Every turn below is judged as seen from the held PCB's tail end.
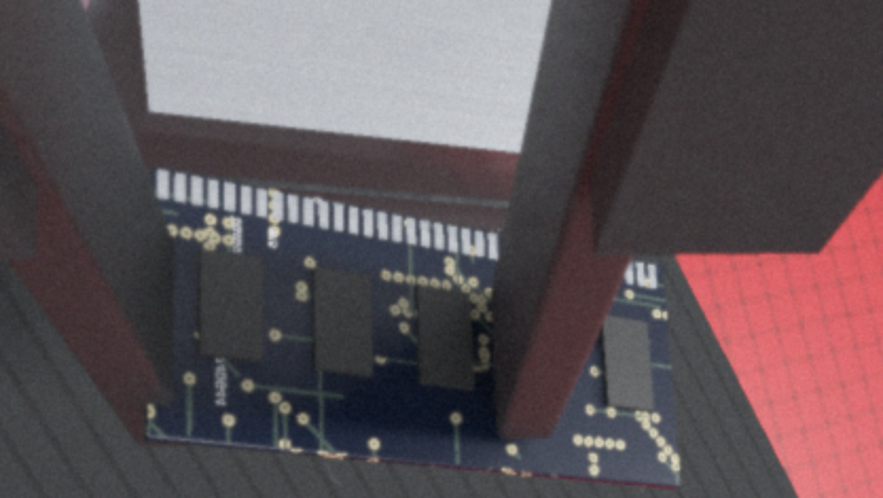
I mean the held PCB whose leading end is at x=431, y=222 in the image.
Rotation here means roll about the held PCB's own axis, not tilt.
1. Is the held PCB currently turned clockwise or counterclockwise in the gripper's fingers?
clockwise

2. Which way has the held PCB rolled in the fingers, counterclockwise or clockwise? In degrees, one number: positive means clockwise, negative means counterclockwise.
+22.1
